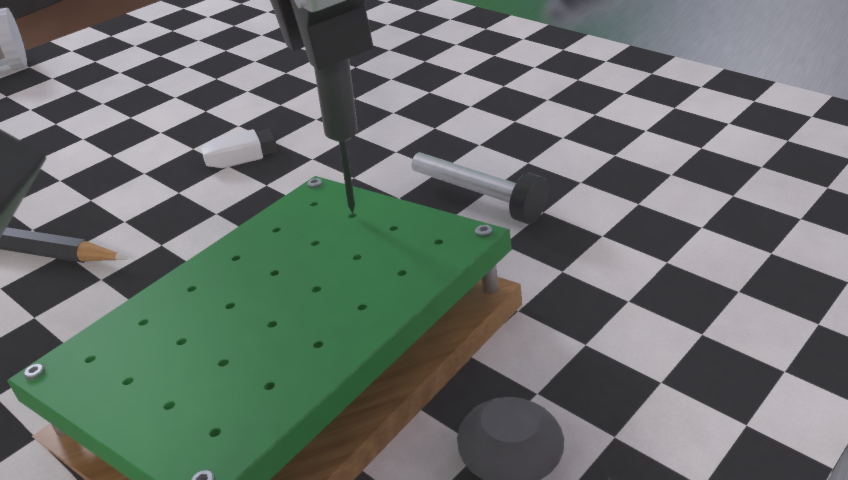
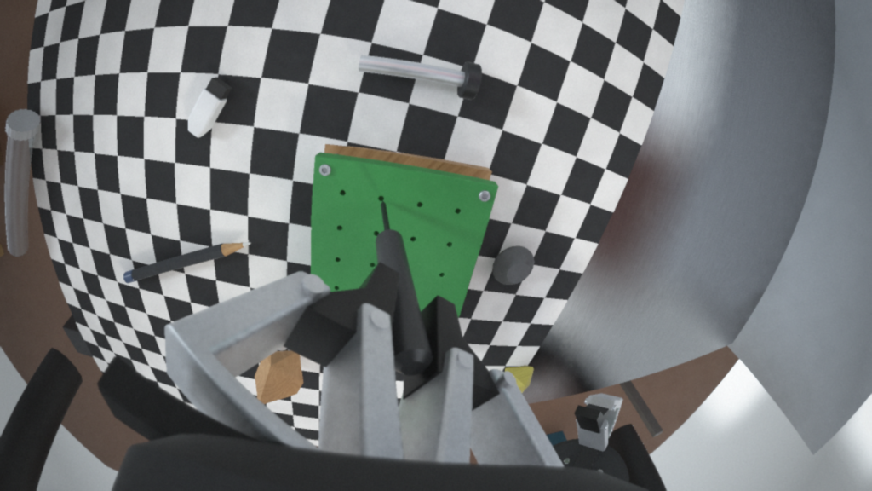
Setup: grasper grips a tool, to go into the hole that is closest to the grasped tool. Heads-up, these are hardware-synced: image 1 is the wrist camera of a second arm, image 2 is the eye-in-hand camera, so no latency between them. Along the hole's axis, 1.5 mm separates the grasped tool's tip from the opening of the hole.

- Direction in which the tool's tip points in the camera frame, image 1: [0.05, 0.73, 0.68]
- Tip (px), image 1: [352, 213]
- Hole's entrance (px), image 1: [352, 215]
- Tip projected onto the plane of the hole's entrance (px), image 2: [383, 200]
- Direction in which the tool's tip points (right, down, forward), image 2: [-0.22, -0.56, 0.80]
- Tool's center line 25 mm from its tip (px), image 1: [343, 150]

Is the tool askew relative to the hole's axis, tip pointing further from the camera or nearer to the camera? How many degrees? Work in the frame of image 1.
10° further

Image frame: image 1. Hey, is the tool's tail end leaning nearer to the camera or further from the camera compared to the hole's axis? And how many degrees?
10° nearer

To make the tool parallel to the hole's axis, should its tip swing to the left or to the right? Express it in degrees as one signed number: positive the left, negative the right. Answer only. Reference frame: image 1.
-3

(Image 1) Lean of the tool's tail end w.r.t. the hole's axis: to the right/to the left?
Right
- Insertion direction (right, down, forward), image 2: [-0.07, -0.48, 0.87]
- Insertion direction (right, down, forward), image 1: [0.14, 0.83, 0.54]
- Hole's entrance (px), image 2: [381, 198]
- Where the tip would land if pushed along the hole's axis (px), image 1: [353, 216]
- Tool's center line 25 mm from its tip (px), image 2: [387, 230]
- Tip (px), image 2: [382, 201]

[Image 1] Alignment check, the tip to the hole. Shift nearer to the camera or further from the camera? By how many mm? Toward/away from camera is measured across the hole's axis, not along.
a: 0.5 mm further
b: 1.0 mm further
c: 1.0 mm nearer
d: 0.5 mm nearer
b

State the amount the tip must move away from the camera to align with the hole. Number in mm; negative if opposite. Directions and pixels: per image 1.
1.0
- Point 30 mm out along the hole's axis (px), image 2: [372, 227]
